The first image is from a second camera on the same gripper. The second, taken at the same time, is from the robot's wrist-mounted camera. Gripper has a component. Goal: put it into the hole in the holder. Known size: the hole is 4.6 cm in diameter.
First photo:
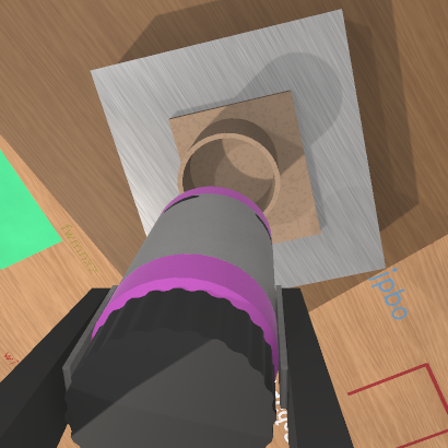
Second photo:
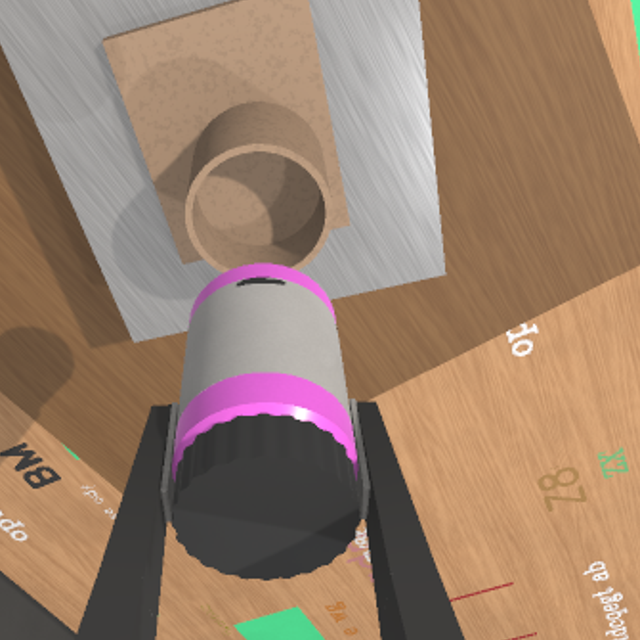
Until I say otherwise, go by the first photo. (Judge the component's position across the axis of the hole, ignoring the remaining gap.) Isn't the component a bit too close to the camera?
Yes
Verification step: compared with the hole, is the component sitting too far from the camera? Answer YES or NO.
NO
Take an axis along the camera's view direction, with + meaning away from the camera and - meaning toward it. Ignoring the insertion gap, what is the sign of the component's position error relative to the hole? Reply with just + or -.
-
